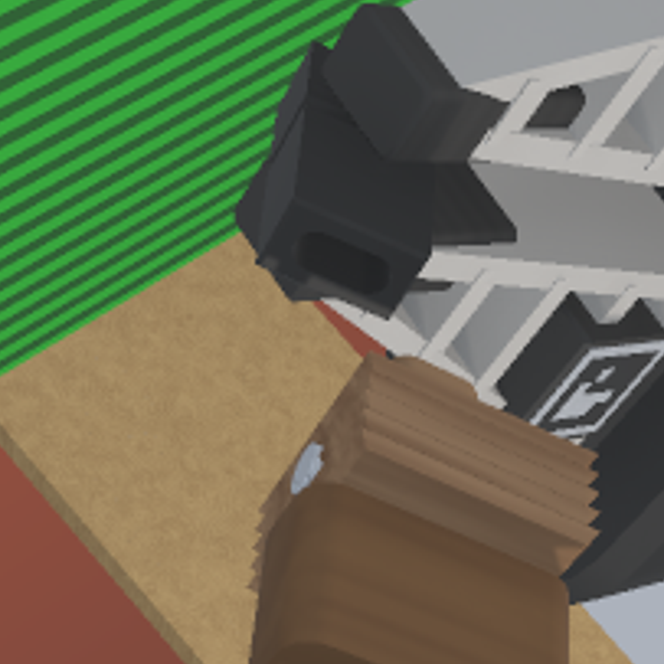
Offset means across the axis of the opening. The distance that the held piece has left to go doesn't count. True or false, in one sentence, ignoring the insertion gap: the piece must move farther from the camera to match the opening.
False, it must not move farther from the camera.
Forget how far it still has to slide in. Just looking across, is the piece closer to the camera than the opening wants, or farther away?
farther away
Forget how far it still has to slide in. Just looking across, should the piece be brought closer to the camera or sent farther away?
closer
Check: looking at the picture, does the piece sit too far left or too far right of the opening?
Too far right
